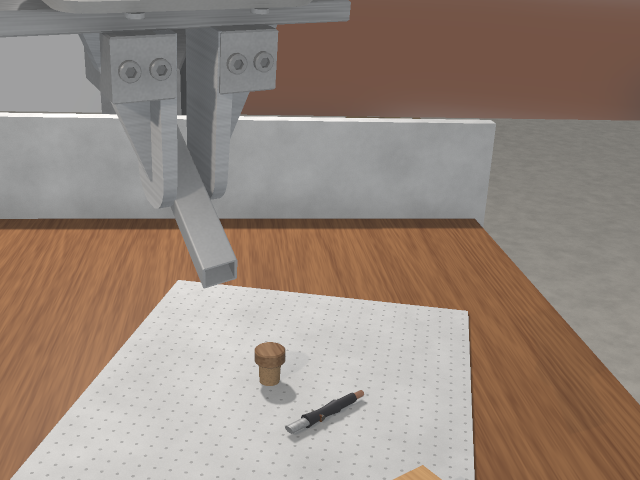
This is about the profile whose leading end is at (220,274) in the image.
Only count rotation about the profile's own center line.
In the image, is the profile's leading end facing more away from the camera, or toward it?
toward
